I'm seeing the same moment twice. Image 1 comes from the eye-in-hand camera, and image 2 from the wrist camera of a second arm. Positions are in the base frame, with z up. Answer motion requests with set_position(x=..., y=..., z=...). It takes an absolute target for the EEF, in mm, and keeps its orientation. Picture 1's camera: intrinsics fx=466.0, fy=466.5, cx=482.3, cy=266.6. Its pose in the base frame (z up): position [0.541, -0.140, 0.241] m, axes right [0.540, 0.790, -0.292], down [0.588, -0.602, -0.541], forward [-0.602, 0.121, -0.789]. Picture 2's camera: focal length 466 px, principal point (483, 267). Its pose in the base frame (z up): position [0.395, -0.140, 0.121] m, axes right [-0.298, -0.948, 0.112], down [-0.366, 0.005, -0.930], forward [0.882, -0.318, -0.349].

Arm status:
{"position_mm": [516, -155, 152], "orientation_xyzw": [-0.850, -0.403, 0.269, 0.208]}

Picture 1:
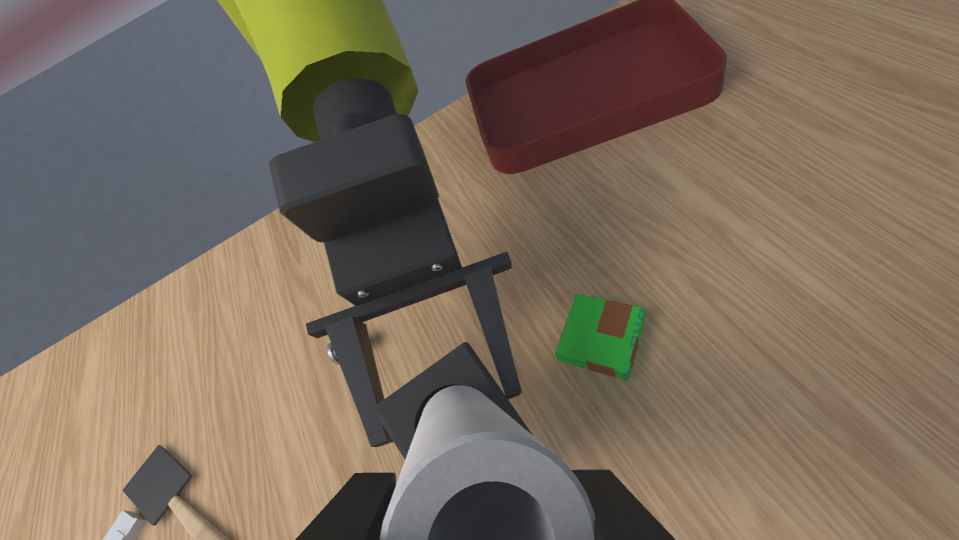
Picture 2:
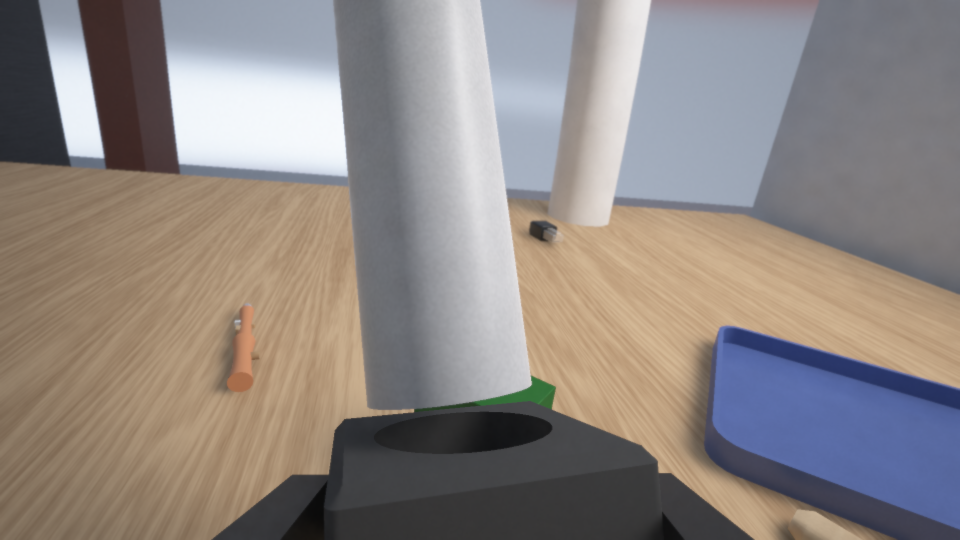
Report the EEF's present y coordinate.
-155
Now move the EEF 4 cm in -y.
set_position(x=516, y=-195, z=152)
